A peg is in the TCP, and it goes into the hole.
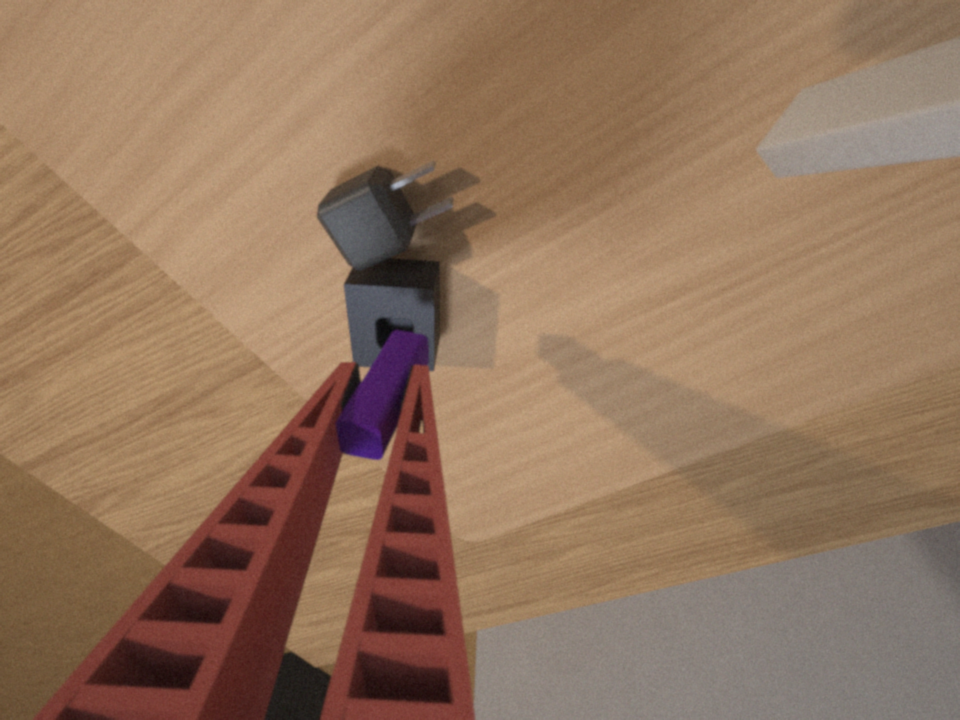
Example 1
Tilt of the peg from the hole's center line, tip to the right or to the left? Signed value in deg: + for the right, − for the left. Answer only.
9
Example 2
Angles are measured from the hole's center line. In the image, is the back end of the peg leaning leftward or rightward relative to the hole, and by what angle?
Leftward, 9°
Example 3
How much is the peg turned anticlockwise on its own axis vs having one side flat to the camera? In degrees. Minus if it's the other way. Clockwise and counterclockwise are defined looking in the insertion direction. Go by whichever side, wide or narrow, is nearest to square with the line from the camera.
26
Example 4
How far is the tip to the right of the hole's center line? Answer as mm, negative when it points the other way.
6.1
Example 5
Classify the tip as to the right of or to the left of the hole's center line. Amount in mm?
Right, 6.1 mm
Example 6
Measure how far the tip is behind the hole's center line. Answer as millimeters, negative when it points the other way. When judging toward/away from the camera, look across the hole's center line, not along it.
-14.7
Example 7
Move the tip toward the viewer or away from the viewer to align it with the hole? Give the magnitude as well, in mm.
Away, 14.7 mm
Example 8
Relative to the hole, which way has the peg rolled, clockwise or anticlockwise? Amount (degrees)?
Anticlockwise, 1 degree
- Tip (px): (410, 348)
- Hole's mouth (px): (395, 334)
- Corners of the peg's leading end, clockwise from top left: (391, 329), (428, 334), (429, 366), (393, 360)
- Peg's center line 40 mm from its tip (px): (360, 438)
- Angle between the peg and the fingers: 10 degrees
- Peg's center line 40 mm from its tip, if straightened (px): (387, 442)
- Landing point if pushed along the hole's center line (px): (421, 305)
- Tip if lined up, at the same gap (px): (381, 378)
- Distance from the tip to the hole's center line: 15.9 mm
